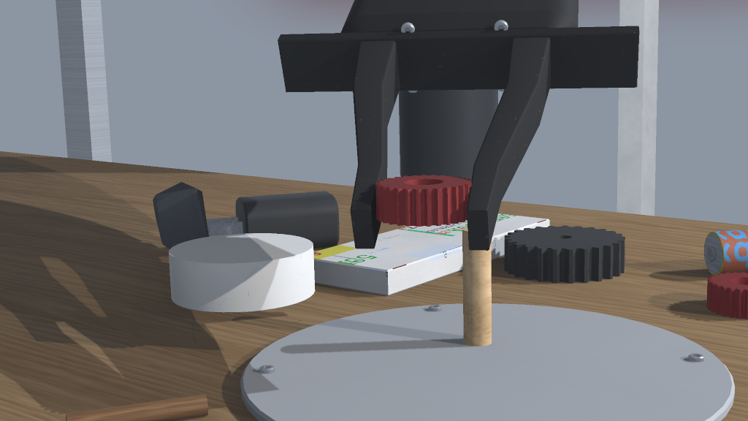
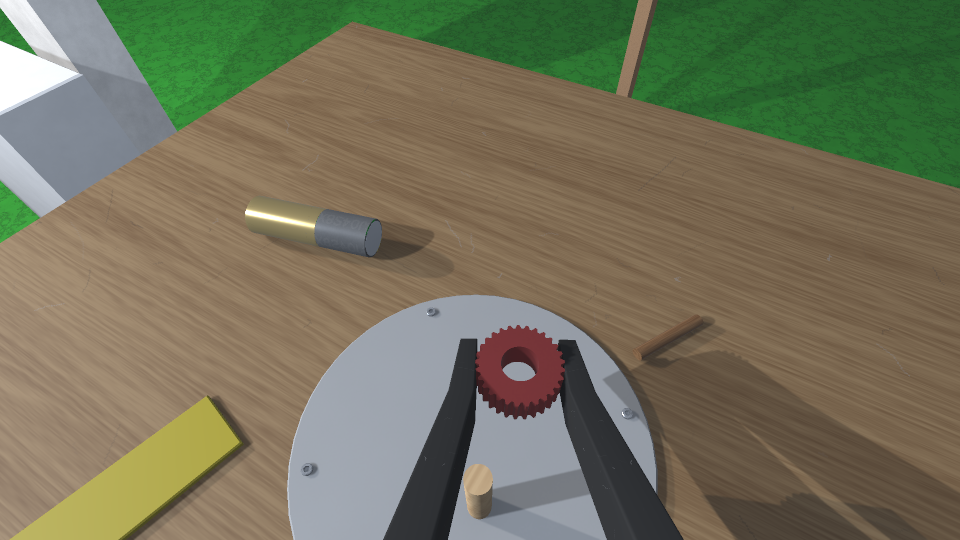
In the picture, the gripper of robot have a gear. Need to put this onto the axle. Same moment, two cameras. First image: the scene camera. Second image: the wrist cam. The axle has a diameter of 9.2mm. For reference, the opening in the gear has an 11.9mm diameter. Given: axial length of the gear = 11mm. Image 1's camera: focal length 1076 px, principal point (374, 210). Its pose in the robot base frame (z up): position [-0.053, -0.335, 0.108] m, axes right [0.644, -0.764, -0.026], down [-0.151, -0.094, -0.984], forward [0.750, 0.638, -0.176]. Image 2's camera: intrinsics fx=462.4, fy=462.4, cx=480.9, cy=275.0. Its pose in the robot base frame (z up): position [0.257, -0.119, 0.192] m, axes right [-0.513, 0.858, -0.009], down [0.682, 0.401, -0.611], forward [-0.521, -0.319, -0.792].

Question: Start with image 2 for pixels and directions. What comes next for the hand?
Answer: Move the gear 10.9 mm left and 30.2 mm closer to the camera. Then slide it straight on.
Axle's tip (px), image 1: (476, 228)
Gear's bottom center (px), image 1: (424, 217)
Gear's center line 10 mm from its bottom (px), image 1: (423, 183)
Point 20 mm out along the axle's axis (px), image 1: (476, 166)
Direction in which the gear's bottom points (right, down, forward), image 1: [0.03, 0.98, 0.18]
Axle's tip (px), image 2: (478, 479)
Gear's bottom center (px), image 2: (518, 378)
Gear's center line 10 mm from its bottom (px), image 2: (519, 364)
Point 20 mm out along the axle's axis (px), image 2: (476, 460)
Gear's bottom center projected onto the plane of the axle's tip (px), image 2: (516, 389)
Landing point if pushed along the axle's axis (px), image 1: (424, 247)
